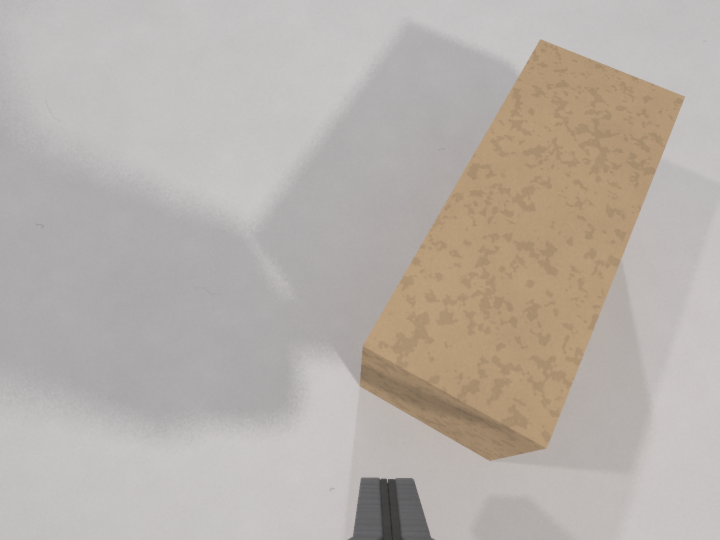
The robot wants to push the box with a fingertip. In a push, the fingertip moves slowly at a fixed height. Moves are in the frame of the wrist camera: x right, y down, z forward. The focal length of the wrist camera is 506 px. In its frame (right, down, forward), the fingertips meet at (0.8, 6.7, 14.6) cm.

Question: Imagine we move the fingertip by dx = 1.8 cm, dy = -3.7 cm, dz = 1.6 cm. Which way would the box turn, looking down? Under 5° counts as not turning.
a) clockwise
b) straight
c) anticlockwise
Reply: b
